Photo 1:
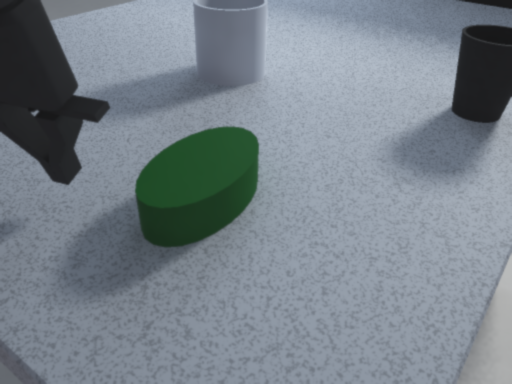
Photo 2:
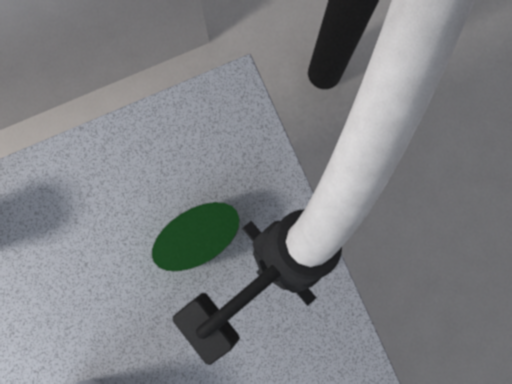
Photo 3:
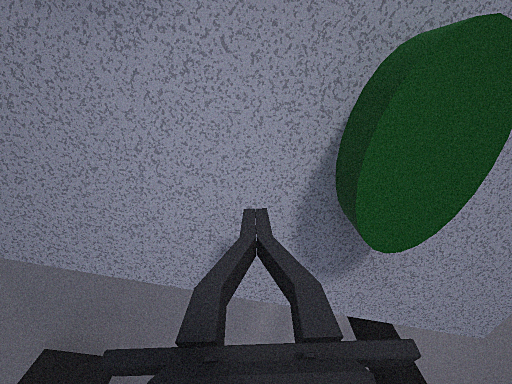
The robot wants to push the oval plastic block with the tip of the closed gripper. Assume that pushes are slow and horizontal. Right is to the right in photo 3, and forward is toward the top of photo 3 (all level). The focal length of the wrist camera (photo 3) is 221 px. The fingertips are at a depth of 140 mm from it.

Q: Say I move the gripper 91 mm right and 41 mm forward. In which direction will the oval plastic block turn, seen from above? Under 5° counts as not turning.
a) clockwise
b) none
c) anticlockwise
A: b
